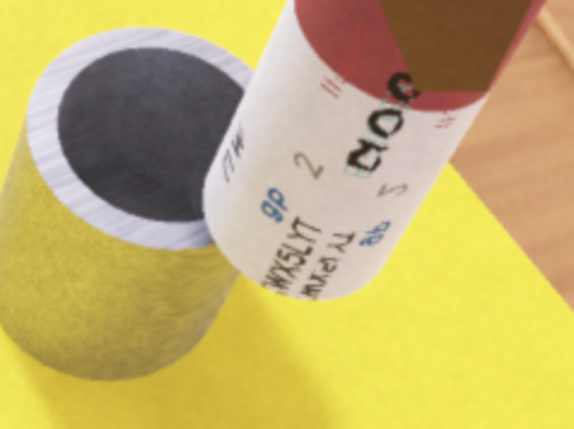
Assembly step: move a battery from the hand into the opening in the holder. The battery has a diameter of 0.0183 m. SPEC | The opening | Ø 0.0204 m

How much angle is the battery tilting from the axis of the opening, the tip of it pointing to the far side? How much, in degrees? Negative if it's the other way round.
-2
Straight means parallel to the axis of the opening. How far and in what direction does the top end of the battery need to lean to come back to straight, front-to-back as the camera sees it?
2° toward the camera
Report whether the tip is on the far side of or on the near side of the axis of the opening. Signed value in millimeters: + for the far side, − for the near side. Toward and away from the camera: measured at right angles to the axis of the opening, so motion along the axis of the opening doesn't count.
-4
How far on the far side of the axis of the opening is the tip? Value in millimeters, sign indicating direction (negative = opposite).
-4
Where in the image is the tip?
[297, 214]
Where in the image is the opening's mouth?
[165, 129]
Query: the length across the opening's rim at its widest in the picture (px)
214 px
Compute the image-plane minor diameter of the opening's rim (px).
170 px
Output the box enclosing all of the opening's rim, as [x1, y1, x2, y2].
[57, 47, 267, 222]
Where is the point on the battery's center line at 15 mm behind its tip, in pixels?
[354, 108]
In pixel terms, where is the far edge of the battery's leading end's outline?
[325, 147]
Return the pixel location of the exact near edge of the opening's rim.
[119, 209]
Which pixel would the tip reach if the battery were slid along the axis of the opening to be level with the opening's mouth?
[291, 225]
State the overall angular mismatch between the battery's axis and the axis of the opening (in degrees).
3 degrees
